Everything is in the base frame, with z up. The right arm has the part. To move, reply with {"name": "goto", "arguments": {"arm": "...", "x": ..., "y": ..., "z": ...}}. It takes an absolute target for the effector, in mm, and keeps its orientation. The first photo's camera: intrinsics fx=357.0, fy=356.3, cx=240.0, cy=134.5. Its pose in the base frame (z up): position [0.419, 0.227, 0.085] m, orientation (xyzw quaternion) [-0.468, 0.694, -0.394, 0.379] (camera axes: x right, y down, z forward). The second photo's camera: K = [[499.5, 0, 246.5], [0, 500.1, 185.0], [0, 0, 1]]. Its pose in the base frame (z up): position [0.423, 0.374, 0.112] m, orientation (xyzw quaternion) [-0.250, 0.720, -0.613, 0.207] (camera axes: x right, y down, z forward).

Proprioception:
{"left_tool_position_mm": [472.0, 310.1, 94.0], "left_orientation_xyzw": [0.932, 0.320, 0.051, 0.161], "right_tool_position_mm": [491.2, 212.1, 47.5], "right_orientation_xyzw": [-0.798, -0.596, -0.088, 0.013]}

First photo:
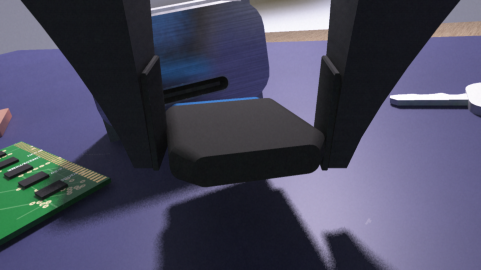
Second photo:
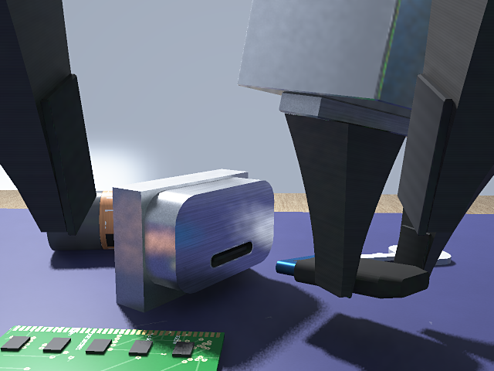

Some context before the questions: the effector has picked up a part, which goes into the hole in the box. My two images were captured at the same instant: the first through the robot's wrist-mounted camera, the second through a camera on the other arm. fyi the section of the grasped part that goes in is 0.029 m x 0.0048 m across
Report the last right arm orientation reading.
[-0.798, -0.596, -0.088, 0.013]
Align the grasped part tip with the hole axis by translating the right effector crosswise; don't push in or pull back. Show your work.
Now at [491.2, 212.1, 47.5]
Move by [-0.1, 2.2, -1.1]
x: 491.2 - 0.1 = 491.1
y: 212.1 + 2.2 = 214.3
z: 47.5 - 1.1 = 46.4
So: {"name": "goto", "arguments": {"arm": "right", "x": 491.1, "y": 214.3, "z": 46.4}}
